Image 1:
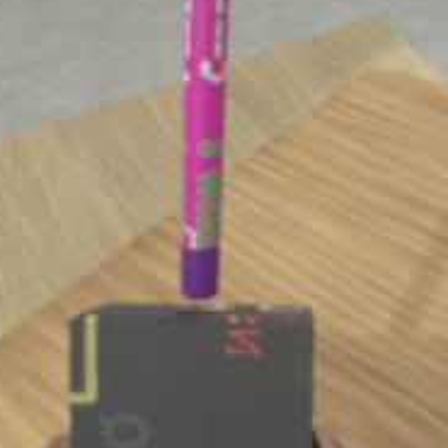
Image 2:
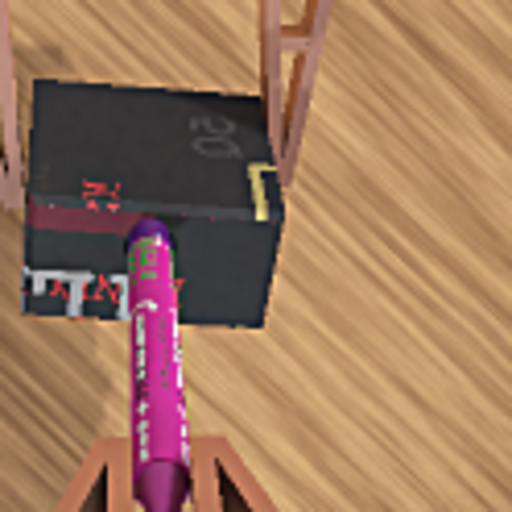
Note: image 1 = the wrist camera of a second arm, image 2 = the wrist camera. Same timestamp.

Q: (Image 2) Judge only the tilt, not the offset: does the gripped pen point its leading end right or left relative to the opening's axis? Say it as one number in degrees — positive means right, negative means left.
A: 1
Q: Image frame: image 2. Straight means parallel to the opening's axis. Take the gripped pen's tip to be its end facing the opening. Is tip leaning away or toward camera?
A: away
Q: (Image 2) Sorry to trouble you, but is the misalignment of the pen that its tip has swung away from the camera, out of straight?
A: Yes
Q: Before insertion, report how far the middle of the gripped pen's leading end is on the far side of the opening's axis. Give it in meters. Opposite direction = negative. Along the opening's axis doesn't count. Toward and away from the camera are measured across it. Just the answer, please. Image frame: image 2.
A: -0.0045
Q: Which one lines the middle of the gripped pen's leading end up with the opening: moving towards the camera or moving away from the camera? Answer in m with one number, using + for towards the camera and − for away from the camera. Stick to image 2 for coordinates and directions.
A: -0.0045
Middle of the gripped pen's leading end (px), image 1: (199, 295)
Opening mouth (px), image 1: (197, 312)
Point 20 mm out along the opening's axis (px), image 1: (197, 203)
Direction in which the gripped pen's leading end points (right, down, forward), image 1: [-0.01, 0.93, 0.37]
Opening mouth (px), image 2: (150, 246)
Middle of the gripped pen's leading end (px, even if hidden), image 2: (149, 236)
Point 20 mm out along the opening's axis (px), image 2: (156, 318)
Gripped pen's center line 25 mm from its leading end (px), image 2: (151, 291)
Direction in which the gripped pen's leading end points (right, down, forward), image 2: [0.01, -0.33, 0.94]
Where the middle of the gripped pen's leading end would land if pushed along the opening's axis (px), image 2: (148, 225)
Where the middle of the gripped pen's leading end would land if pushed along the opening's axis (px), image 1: (199, 315)
